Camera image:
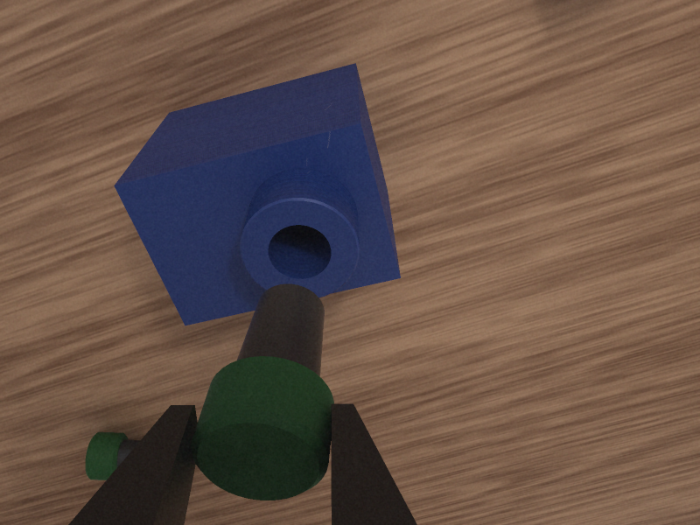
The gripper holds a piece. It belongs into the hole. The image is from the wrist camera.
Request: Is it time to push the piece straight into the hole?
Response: No. Tilt the piece's tail end 3 degrees right and 4 degrees toward the camera, pivoting on its tip. Shift the piece 3.2 mm away from the camera. Then push it straight in.
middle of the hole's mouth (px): (299,252)
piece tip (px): (290,310)
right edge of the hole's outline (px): (330,256)
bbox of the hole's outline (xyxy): [268, 225, 330, 278]
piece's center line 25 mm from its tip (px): (263,441)
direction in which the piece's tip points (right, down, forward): [0.05, -0.57, 0.82]
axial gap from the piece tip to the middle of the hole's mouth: 23.0 mm
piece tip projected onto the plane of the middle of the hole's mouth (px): (299,237)
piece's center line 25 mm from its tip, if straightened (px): (276,433)
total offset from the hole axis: 3.3 mm
